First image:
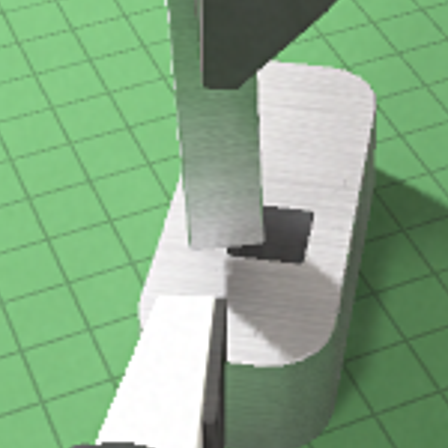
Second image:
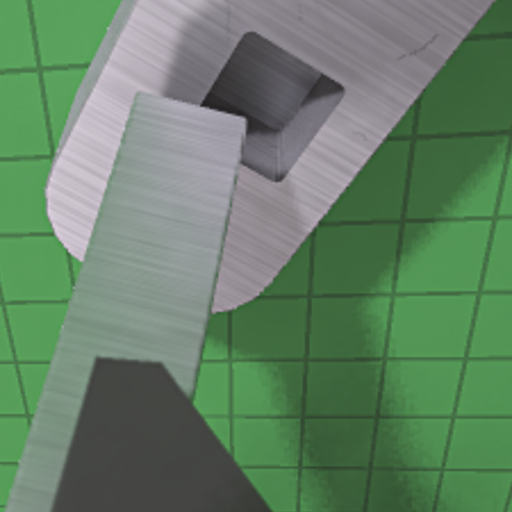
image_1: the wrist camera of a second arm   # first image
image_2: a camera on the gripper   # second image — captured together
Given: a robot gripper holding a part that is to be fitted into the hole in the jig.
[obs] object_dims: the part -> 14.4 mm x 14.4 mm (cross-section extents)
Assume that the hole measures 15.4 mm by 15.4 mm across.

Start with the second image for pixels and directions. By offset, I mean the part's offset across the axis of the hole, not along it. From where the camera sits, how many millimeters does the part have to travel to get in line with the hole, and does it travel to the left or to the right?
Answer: 10.2 mm, to the right

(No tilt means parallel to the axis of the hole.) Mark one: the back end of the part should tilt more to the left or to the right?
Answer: right

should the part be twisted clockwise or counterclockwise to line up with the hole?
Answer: clockwise

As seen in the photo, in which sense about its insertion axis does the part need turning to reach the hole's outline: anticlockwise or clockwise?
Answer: clockwise

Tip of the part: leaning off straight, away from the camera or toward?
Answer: Toward

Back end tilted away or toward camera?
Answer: away

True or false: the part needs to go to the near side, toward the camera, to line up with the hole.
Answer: True

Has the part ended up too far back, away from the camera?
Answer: Yes

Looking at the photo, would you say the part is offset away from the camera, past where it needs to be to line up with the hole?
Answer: Yes
